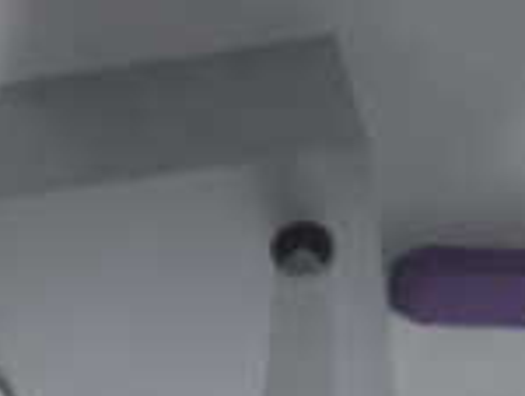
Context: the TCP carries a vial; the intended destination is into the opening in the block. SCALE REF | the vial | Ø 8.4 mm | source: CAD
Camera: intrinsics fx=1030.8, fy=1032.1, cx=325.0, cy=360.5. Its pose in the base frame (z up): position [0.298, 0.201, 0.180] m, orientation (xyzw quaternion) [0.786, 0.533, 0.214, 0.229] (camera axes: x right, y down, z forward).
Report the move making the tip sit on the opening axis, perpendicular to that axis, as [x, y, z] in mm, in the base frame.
[-0.7, 0.2, 0.0]
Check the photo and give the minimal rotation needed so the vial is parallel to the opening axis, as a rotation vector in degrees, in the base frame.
[-5, 2, 0]
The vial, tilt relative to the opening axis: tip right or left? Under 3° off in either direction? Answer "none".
Right
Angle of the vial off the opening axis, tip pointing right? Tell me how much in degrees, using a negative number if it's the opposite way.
5
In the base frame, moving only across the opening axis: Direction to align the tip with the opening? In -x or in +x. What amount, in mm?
1 mm -x
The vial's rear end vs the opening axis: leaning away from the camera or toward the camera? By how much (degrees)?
1° toward
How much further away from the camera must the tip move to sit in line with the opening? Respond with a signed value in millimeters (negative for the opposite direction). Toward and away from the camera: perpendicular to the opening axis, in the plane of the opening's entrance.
-1
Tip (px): [303, 255]
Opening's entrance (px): [302, 250]
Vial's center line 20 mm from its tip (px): [301, 331]
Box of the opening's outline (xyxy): [272, 223, 332, 275]
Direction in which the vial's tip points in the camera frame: [0.00, -0.59, 0.81]
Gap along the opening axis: 0 mm
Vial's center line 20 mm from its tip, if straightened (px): [314, 331]
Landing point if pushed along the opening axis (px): [303, 254]
